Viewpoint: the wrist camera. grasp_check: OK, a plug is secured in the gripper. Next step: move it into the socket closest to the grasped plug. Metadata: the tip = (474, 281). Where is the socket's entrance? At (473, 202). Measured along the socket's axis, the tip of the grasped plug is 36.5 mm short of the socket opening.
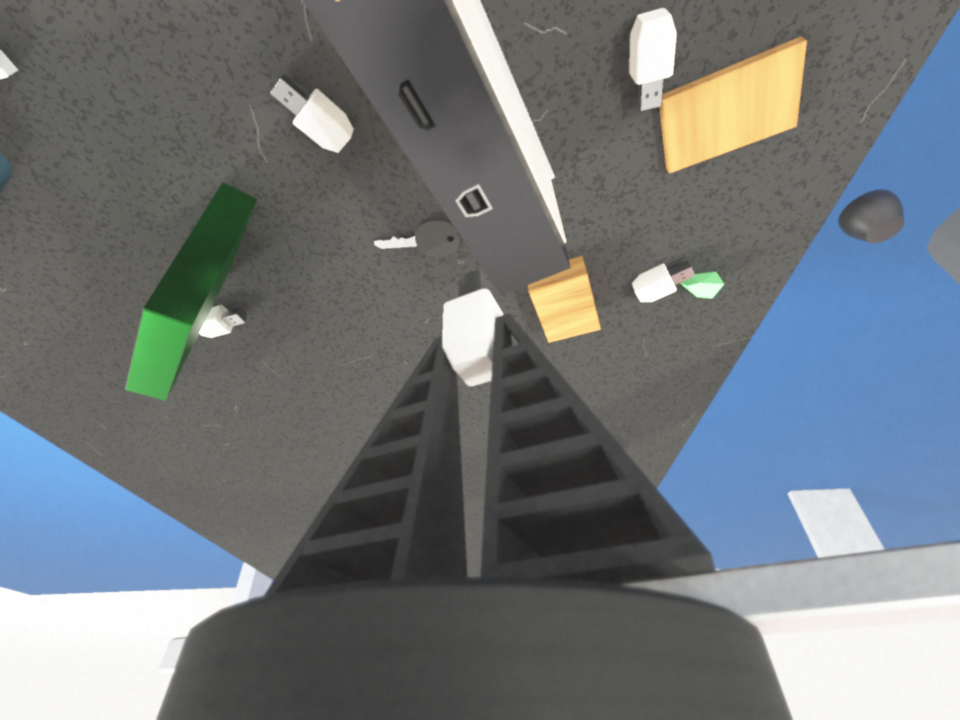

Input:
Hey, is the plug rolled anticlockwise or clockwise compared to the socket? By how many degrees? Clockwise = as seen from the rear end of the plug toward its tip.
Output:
3 deg clockwise
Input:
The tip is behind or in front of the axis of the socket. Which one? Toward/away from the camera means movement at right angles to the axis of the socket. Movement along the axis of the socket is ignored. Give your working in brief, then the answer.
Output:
Tip at (474, 281), socket at (473, 202)
Gap along the axis ≈ 36.5 mm
Pushed straight in, it lands at (472, 210)
Its miss has a component of 7.0 px away from the viewer
Scale that way ≈ 2.62 px/mm
Offset = 7.0 / 2.62 = 2.7 mm
=> behind
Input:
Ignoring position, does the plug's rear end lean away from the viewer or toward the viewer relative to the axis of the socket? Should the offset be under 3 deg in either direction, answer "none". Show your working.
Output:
Tip at (474, 281)
30 mm back along its center line: (477, 363)
If it were straight, that would be at (477, 363)
The difference has a component of 0.0 px toward the viewer
At about 2.5 px/mm, that's 0.0 / 2.5 = 0.0 mm
Its rear end leans asin(0.0 / 30) = 0° that way
=> none
